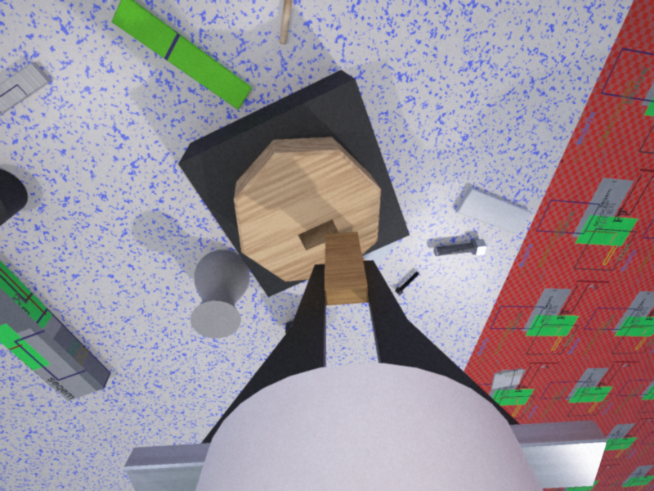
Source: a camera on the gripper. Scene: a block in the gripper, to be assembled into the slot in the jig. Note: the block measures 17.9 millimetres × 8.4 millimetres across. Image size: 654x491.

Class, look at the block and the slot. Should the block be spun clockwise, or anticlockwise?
anticlockwise

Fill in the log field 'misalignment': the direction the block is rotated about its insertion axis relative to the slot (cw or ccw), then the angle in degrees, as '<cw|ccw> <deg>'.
cw 18

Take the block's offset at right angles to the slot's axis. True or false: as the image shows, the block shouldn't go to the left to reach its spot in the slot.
False

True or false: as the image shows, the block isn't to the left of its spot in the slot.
True

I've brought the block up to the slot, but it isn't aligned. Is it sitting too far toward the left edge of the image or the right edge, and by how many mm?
The right edge, 12 mm

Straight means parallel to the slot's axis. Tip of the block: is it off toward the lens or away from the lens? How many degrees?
Away from the lens, 8°

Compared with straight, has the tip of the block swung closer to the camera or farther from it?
farther

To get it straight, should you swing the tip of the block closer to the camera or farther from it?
closer

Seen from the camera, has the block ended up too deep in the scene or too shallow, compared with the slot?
Too deep

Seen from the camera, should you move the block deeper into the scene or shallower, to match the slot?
Shallower

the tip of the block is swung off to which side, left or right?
right

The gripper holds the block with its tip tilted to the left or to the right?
The tip is tilted to the right.

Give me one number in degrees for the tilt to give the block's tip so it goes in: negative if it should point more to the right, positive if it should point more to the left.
+7°
